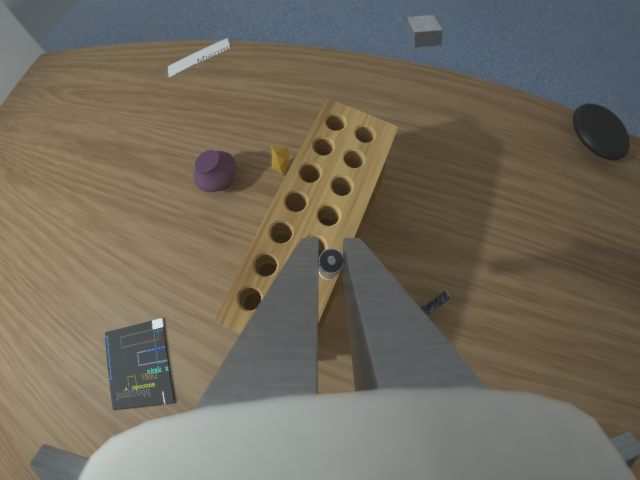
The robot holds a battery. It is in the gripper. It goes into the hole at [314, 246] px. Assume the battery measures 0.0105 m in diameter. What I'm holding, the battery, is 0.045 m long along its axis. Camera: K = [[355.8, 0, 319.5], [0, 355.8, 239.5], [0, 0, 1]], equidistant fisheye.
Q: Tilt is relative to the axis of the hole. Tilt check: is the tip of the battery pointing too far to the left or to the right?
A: right

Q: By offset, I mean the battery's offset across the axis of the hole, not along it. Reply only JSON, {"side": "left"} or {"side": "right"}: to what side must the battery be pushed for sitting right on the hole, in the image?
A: {"side": "left"}

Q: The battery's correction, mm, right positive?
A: -7 mm

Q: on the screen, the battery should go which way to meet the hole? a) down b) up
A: b

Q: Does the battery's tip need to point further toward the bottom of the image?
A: Yes

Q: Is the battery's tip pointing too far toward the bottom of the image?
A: No

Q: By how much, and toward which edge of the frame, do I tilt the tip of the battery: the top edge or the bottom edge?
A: 6° toward the bottom edge
